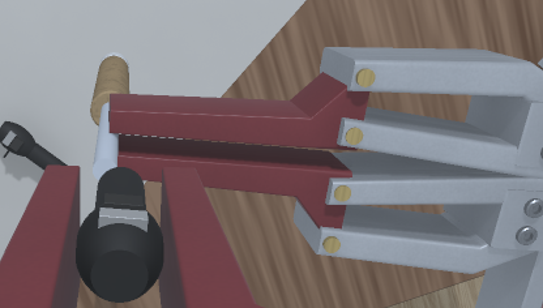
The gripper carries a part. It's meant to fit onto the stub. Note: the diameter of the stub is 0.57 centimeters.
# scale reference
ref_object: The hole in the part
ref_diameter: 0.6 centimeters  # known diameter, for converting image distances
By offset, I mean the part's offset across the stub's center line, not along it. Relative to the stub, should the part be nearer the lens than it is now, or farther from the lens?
Nearer
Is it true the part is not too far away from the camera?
No
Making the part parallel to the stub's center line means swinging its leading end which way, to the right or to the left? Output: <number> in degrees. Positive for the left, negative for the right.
0.0
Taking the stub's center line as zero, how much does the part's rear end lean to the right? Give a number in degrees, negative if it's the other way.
0.0
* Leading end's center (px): [120, 189]
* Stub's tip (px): [104, 170]
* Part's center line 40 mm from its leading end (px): [119, 266]
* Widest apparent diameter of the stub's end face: 25 px
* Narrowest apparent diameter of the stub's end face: 23 px
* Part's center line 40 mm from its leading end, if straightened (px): [119, 266]
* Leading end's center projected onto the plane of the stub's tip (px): [121, 178]
